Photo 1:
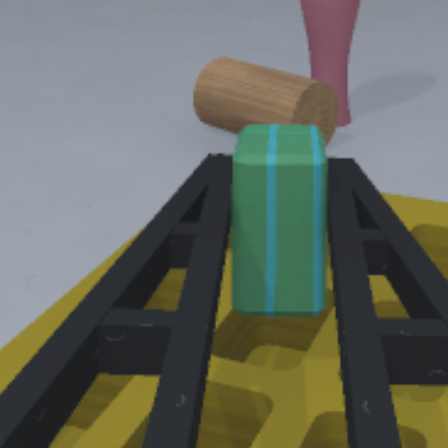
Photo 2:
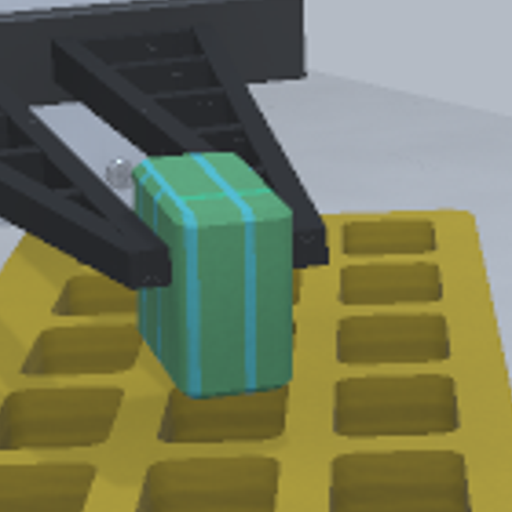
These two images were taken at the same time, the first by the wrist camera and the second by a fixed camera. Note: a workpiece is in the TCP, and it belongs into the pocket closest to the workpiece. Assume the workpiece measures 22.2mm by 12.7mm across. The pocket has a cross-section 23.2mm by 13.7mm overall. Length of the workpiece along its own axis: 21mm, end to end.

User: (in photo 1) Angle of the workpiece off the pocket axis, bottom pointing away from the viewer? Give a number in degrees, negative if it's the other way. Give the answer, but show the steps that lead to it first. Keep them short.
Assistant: If it were straight, the workpiece would be seen about 63° from end-on
It's seen about 70° from end-on
Its upper end leans 70 - 63 = 7° away from the viewer, so its bottom points toward the viewer
Answer: -7
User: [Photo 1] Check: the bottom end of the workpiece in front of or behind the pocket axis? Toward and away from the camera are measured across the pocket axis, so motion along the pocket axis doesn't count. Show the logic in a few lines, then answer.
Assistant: Photo 1: bottom at (279, 288), pocket at (274, 319)
Photo 2: bottom at (213, 360), pocket at (225, 410)
Let g be the gap along the axis, d the offset away from photo 1's camera, and s the offset to the right in photo 1
s ≈ 0.6 mm
In photo 1 it looks 4.1 mm out along the axis: 0.88 g + 0.48 d = 4.1
In photo 2 it looks 5.6 mm out along the axis: 0.96 g - 0.28 d - 0.08 s = 5.6
Solving: g = 5.5 mm, d = -1.5 mm
Answer: In front
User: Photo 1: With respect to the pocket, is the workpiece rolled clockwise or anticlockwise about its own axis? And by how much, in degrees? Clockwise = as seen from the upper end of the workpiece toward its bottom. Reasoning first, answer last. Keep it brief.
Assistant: Across its bottom, its midline runs from (241, 287) to (317, 288)
Matched to the pocket, that would run from (244, 283) to (315, 293)
So it's rolled about 19° anticlockwise
Answer: Anticlockwise, 19 degrees
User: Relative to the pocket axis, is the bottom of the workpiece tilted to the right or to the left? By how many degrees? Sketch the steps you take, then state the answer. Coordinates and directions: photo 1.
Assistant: Bottom at (279, 288)
20 mm back along its center line: (280, 144)
If it were straight, that would be at (281, 149)
The difference has a component of 1.0 px to the left
At about 7.08 px/mm, that's 1.0 / 7.08 = 0.1 mm
Its upper end leans asin(0.1 / 20) = 0° that way
Answer: 0 degrees
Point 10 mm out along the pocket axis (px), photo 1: (275, 251)
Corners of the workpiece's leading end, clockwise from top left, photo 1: (244, 263), (315, 263), (319, 317), (237, 316)
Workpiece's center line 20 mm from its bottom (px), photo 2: (210, 189)
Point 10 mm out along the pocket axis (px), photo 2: (220, 324)
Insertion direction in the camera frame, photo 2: [0.04, 0.95, 0.31]
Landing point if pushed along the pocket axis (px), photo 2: (216, 407)
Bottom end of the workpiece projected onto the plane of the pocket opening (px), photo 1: (279, 325)
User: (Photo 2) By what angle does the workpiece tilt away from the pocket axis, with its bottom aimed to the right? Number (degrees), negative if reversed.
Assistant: -2
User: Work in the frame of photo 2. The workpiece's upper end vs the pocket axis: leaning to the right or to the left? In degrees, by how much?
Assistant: Right, 2 degrees
